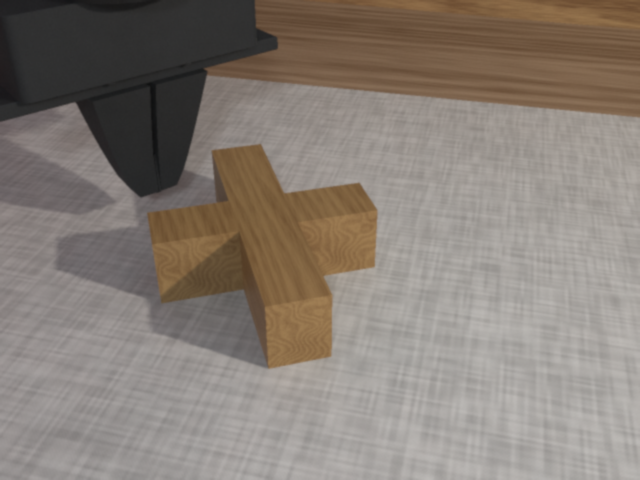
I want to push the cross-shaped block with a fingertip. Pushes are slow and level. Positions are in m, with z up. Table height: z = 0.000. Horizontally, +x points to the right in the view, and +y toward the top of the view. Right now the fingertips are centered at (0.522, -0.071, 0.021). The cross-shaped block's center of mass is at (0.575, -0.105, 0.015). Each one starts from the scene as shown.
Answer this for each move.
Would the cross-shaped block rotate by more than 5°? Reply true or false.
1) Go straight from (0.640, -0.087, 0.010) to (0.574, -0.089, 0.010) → true
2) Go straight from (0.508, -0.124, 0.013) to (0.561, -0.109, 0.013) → false
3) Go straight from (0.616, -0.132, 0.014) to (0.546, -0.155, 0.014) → true
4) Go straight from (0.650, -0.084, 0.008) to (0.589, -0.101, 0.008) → false
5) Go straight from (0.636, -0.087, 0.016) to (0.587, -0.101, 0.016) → false
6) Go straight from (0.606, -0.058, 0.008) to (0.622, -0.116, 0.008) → true
